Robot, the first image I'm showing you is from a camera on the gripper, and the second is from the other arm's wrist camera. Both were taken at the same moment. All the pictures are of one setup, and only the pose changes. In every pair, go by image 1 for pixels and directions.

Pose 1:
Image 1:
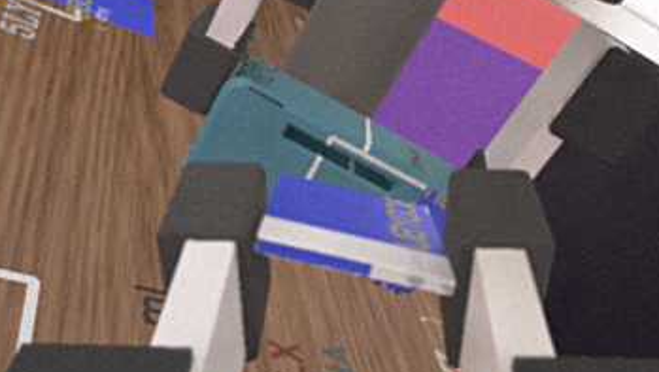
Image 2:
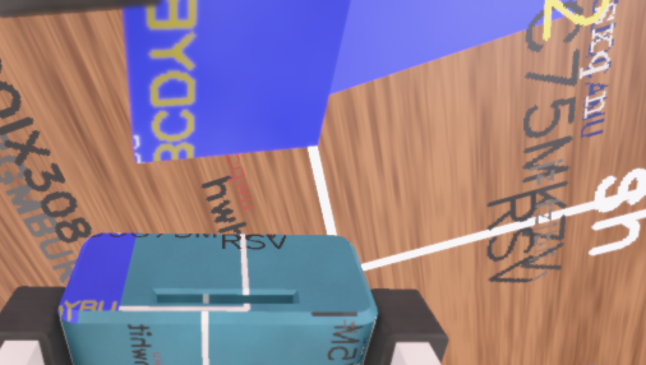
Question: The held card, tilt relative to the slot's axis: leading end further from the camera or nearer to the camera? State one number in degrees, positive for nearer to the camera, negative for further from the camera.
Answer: -8
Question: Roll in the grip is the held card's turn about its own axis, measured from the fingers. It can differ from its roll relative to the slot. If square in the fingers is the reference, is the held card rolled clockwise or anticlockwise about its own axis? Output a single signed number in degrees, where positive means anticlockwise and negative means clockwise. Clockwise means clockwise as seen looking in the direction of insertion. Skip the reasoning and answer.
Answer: -12
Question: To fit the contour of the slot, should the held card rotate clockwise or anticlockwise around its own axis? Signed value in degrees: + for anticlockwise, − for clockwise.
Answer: -16
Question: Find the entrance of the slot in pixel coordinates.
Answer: (339,160)

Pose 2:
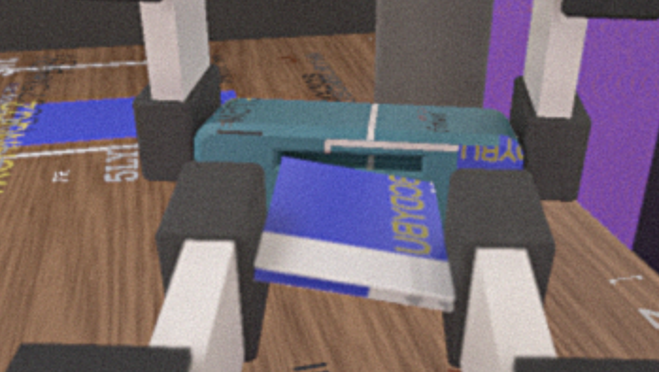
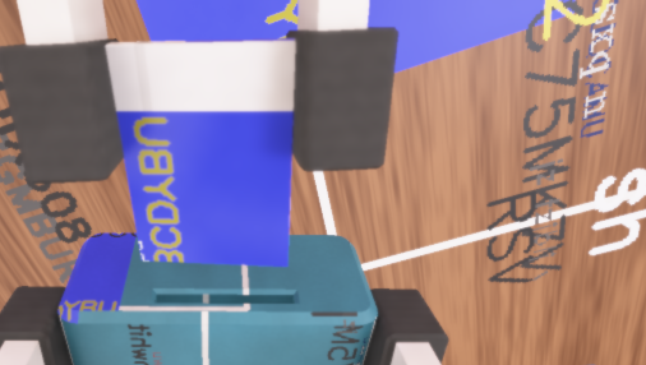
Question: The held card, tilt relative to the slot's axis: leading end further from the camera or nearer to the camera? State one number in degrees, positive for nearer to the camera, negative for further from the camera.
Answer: 3
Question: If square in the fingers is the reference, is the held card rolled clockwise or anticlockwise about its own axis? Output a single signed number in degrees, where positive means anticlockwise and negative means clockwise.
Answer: -9
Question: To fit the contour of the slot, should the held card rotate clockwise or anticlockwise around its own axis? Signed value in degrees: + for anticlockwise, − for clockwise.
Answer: 9
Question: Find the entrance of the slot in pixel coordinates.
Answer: (349,162)

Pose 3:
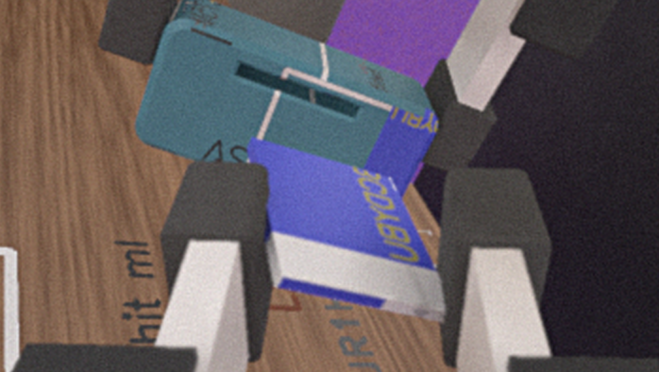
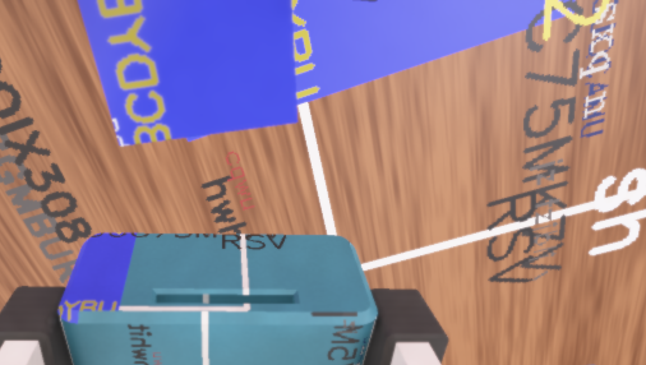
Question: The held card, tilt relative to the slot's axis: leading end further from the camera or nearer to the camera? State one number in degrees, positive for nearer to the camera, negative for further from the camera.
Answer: 5
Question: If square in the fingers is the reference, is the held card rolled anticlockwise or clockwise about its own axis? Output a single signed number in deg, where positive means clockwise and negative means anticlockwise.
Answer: 24
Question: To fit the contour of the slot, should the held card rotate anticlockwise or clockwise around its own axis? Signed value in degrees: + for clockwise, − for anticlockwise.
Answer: -2
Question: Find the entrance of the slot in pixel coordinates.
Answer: (298,92)

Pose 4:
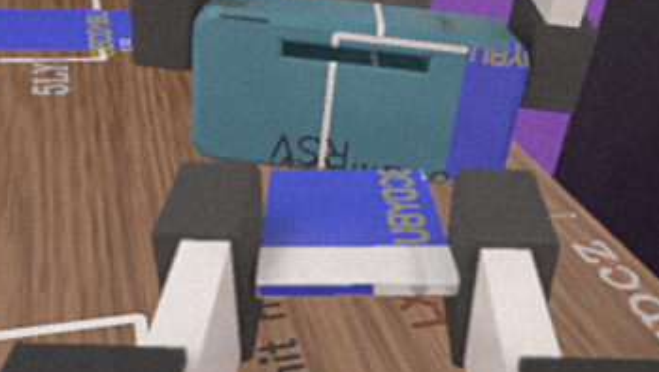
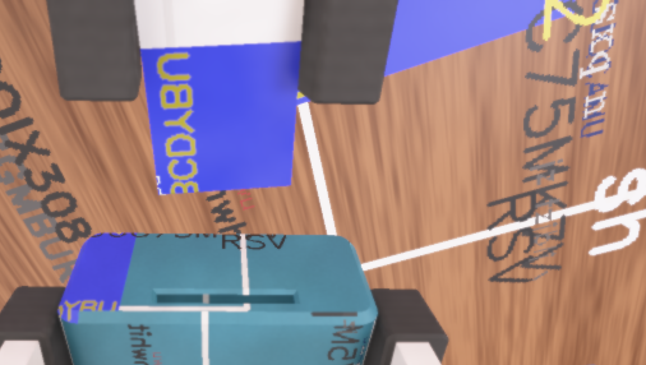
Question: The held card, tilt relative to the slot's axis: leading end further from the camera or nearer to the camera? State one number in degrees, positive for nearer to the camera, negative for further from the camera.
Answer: 0
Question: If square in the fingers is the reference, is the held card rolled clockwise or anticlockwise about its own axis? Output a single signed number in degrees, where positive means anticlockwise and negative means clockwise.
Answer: 0
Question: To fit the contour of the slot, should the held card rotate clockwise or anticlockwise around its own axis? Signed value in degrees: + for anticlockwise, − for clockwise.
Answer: -6
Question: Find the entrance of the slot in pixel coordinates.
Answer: (356,58)
